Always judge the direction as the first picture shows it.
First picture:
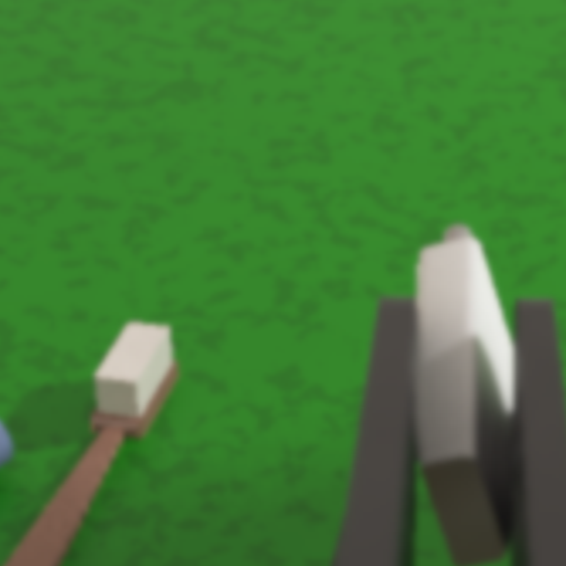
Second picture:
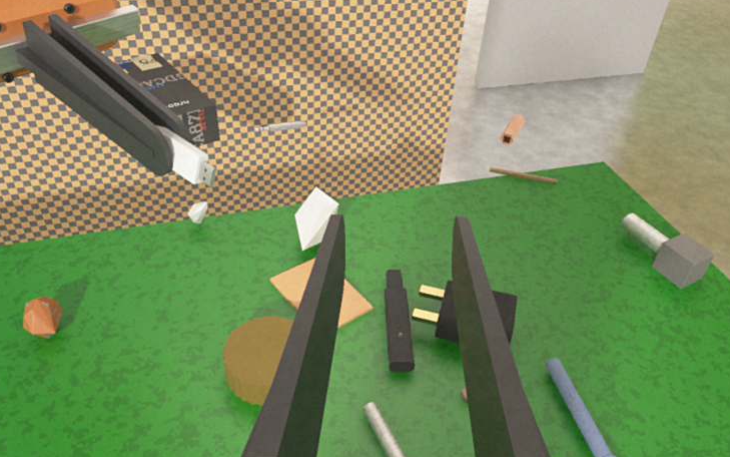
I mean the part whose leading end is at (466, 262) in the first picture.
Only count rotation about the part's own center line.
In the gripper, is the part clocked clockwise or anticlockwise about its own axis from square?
anticlockwise
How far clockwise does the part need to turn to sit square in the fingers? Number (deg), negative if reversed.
16
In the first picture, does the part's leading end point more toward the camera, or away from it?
away
